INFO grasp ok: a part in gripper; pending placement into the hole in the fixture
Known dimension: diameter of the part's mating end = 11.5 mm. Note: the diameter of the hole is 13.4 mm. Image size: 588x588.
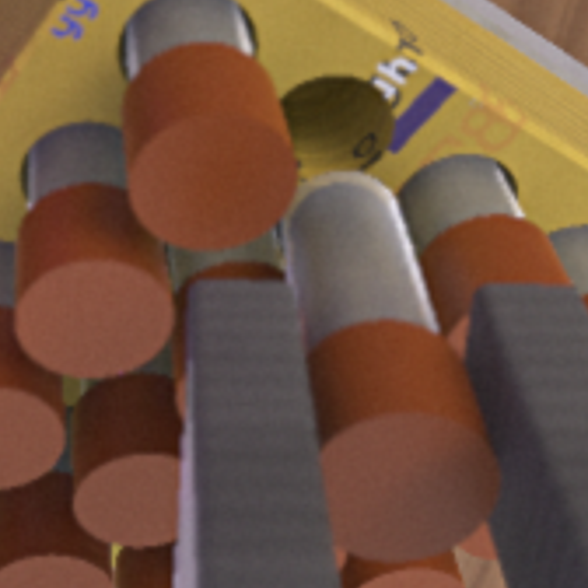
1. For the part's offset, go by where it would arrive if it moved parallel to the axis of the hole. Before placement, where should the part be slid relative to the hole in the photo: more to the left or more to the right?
It should be slid more to the right.
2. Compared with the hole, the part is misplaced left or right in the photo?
Left
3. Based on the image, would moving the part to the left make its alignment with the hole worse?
Yes
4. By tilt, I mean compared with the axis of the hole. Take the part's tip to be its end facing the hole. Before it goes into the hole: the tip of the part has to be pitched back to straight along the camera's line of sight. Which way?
Toward the lens
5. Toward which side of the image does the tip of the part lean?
Right
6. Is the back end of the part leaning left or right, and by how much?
Left, 2°
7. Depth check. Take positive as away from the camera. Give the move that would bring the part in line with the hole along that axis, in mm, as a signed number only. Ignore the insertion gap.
-4.4
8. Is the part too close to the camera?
No.
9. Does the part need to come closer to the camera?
Yes.
